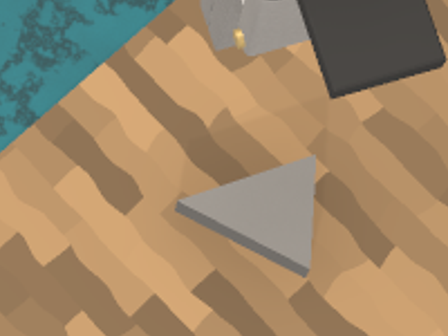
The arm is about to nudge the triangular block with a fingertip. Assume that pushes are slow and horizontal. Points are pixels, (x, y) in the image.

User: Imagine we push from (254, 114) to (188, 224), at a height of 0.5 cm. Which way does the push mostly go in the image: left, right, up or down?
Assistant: down

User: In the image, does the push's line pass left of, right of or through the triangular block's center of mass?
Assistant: Left of it

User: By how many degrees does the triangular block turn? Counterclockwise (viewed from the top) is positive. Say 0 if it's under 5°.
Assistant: 30
